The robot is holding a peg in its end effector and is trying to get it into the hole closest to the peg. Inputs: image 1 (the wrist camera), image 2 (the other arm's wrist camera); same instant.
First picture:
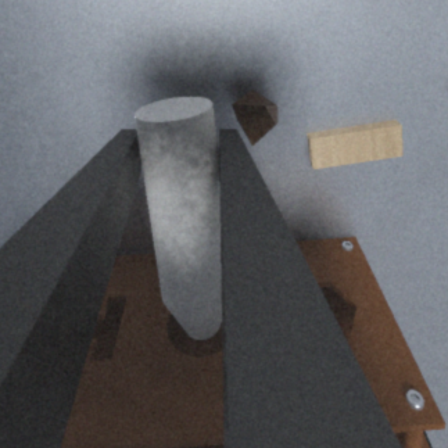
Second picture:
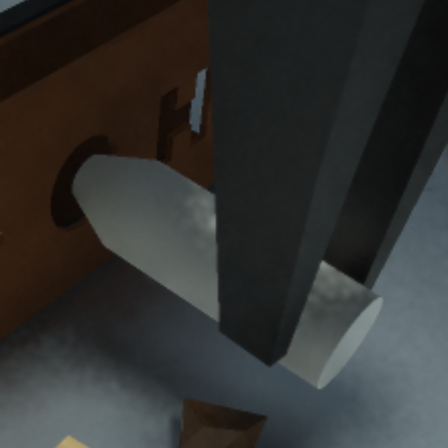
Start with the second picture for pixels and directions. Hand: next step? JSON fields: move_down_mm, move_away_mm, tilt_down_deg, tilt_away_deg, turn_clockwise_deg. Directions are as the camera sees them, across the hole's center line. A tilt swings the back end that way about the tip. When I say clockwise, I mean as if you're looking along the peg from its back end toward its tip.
{"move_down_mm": 2.1, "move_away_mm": 1.9, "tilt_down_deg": -4, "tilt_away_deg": -5, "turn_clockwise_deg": 0}

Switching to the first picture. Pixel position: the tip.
(202, 324)

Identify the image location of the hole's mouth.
(203, 318)

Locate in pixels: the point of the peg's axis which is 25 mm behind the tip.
(194, 260)

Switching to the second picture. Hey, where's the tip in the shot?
(88, 176)

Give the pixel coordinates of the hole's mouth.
(85, 183)

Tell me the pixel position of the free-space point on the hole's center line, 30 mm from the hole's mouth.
(175, 231)

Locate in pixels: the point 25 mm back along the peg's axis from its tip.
(163, 224)

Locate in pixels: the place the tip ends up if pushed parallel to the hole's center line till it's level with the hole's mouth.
(85, 174)

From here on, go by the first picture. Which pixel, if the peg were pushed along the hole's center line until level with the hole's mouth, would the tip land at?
(203, 326)
